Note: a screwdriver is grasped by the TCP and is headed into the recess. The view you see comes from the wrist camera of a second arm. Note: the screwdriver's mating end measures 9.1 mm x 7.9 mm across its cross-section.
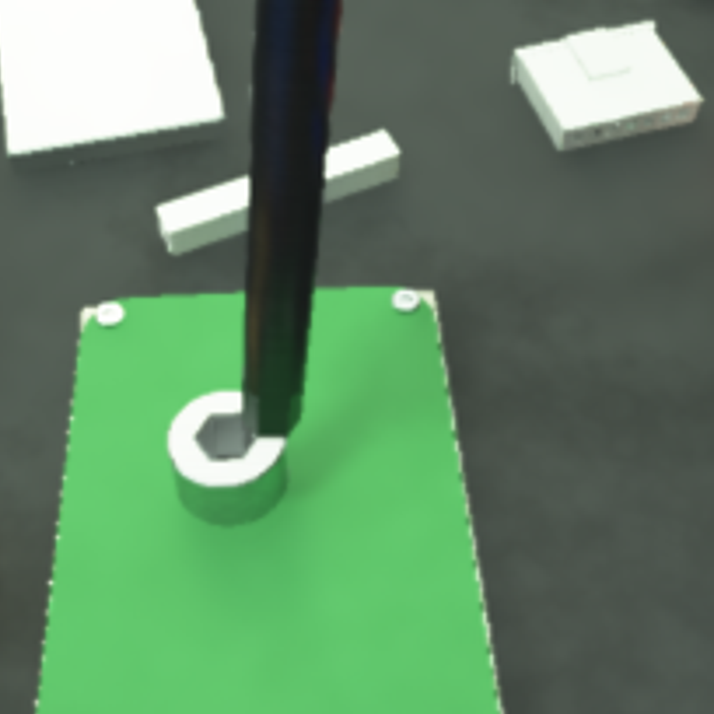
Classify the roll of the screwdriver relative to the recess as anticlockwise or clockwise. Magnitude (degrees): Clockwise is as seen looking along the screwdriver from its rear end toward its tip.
0 degrees

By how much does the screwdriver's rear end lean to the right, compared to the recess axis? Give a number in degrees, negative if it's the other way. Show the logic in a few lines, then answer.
Tip at [270, 420]
50 mm back along its center line: [288, 148]
If it were straight, that would be at [250, 155]
The difference has a component of 39.4 px to the right
At about 8.72 px/mm, that's 39.4 / 8.72 = 4.5 mm
Its rear end leans asin(4.5 / 50) = 5° that way, so its tip points to the left
Answer: 5

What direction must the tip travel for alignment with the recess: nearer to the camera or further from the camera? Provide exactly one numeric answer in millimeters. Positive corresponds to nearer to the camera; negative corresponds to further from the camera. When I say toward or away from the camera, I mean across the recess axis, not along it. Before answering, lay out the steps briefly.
Tip at [270, 420], recess at [226, 436]
Gap along the axis ≈ 11.4 mm
Pushed straight in, it lands at [274, 463]
Its miss has a component of 32.5 px nearer to the camera
Scale that way ≈ 5.04 px/mm
Offset = 32.5 / 5.04 = 6.4 mm
Answer: -6.4

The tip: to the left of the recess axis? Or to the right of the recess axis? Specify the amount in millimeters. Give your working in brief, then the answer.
Tip at [270, 420], recess at [226, 436]
Gap along the axis ≈ 11.4 mm
Pushed straight in, it lands at [274, 463]
Its miss has a component of 44.8 px to the right
Scale that way ≈ 6.23 px/mm
Offset = 44.8 / 6.23 = 7.2 mm
Answer: right, 7.2 mm

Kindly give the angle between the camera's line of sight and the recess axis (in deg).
37 degrees
